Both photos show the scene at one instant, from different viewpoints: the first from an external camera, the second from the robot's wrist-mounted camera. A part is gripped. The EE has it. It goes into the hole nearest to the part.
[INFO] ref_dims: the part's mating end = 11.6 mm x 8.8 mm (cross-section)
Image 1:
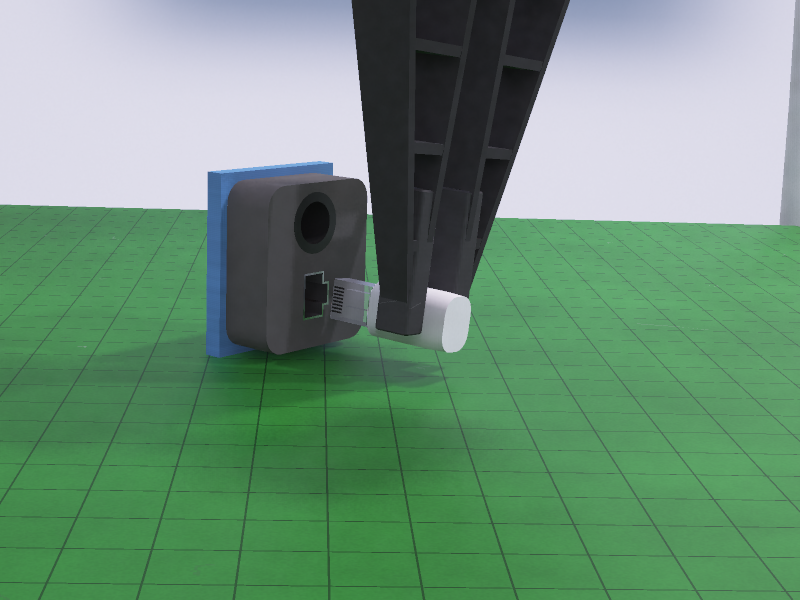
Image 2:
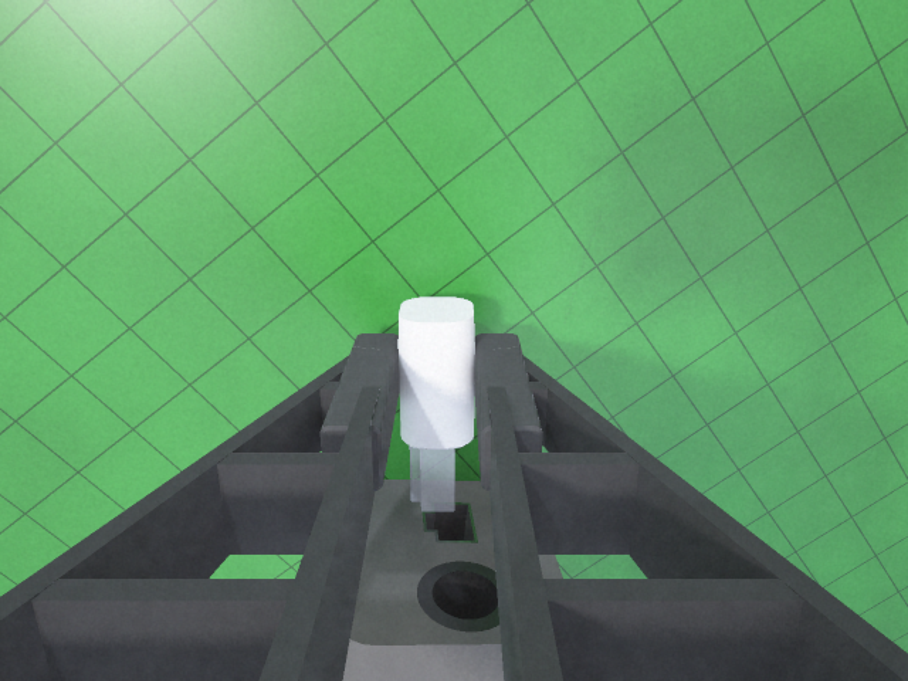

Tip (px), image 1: (338, 297)
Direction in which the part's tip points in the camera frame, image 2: [0.00, 0.94, 0.35]

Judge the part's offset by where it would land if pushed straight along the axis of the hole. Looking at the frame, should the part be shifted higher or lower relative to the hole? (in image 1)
Lower

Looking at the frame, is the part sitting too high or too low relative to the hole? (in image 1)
Too high
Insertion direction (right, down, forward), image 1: [-0.78, -0.15, 0.61]
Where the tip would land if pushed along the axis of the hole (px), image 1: (322, 294)

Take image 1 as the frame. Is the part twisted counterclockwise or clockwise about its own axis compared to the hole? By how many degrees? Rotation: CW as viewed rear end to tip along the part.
6° clockwise

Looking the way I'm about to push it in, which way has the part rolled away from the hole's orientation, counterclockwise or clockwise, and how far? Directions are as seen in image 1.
Clockwise, 6°.
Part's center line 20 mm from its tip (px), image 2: (437, 408)

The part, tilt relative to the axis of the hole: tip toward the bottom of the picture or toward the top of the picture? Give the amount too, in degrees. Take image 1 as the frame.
1° up
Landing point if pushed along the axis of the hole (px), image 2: (435, 521)
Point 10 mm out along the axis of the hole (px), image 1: (339, 300)

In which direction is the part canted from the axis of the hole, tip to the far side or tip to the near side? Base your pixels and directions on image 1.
Near side

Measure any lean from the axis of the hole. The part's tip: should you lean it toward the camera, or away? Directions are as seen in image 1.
away
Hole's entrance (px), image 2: (453, 521)
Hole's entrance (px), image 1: (313, 295)

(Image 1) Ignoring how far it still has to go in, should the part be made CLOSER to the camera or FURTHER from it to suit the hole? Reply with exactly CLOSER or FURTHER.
CLOSER
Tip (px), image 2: (438, 495)
